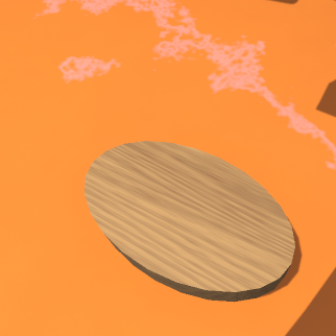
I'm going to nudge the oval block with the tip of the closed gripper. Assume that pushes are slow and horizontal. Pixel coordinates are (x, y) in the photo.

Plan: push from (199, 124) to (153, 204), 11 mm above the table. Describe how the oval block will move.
It slides, and turns counterclockwise by about 30° (seen from above).
